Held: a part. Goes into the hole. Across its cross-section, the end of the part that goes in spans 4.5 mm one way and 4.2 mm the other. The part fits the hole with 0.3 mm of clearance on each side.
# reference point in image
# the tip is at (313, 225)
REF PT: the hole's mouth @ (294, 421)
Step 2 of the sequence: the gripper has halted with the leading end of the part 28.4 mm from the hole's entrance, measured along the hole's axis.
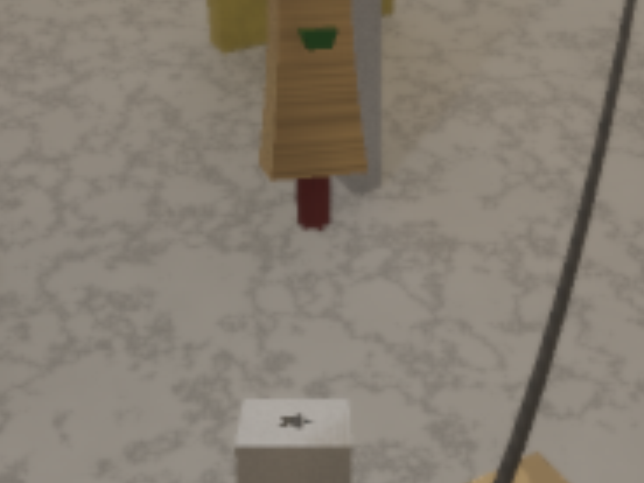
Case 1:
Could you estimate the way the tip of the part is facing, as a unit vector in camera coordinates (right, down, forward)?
[0.01, 0.93, 0.36]
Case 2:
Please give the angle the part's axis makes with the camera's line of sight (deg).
69.9 deg
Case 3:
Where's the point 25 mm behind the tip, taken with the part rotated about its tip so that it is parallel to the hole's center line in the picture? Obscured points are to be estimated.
(314, 30)
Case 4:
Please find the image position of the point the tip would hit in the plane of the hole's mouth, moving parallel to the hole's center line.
(313, 426)
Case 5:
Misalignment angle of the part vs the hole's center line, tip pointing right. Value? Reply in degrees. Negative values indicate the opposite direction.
+1.3
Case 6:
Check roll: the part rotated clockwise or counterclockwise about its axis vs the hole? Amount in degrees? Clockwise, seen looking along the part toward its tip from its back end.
Hard to tell from this view: probably between 2.0 deg clockwise and 46.0 deg counterclockwise. I'd look again from closer, or from another side.
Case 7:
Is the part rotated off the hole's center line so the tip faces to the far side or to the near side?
Far side
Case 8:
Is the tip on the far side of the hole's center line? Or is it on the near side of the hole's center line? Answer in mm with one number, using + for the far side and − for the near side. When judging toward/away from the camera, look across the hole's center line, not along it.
-1.6
